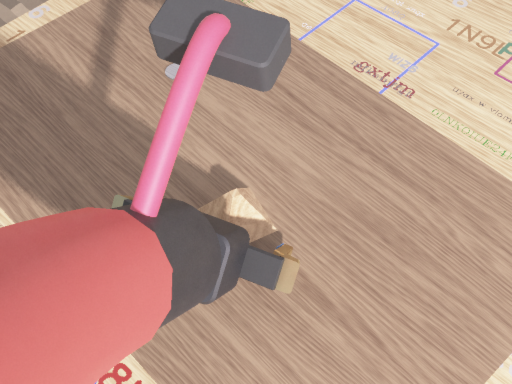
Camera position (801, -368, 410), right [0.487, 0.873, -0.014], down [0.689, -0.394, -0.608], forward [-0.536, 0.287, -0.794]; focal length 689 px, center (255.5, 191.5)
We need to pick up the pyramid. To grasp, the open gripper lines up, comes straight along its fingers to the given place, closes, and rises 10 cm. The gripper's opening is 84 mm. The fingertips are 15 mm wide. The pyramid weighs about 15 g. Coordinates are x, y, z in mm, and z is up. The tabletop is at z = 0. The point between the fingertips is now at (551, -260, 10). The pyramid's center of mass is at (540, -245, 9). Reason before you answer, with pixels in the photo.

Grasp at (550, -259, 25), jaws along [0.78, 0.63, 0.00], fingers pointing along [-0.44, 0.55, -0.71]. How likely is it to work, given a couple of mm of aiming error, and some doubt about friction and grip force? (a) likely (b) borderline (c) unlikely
Open fingertips: (168, 200) and (281, 237)
Their height above the table: 25 mm
Way in: clear.
Between the pads: nothing. They close 6 mm short of it.
Answer: c
